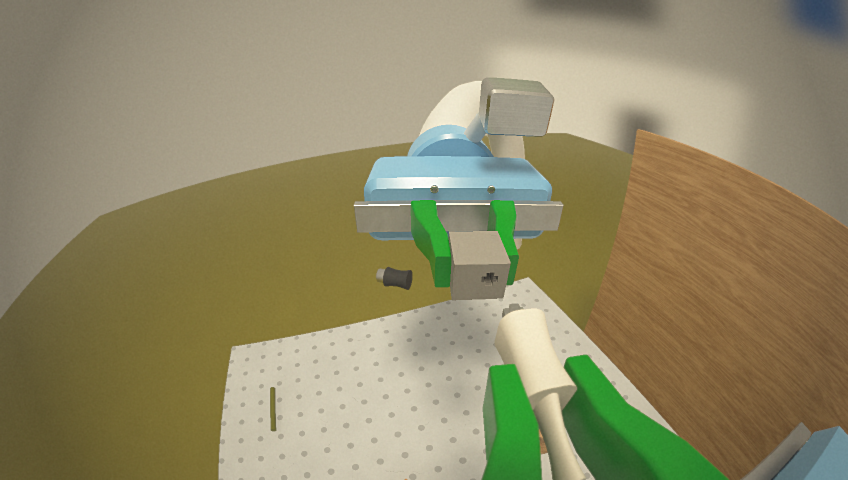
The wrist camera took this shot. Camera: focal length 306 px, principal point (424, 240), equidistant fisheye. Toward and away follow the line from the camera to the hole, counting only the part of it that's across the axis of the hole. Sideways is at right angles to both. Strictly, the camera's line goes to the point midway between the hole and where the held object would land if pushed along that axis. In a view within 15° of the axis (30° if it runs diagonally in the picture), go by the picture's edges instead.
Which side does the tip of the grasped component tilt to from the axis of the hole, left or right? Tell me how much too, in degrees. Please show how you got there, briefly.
Tip at (512, 310)
50 mm back along its center line: (560, 454)
If it were straight, that would be at (553, 456)
The difference has a component of 7.3 px right
At about 4.28 px/mm, that's 7.3 / 4.28 = 1.7 mm
Its back end leans asin(1.7 / 50) = 2° that way, so its tip points left
Answer: 2° left

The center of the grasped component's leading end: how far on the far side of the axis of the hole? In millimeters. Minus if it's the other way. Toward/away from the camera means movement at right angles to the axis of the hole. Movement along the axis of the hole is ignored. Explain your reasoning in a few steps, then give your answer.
Tip at (512, 310), hole at (489, 279)
Gap along the axis ≈ 30.0 mm
Pushed straight in, it lands at (494, 258)
Its miss has a component of 18.7 px to the near side
Scale that way ≈ 1.84 px/mm
Offset = 18.7 / 1.84 = 10.2 mm
Answer: -10.2

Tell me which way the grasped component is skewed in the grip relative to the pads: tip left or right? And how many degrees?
2° left

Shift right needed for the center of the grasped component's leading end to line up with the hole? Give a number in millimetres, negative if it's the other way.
-4.6
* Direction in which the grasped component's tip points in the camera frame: [-0.05, -0.53, 0.85]
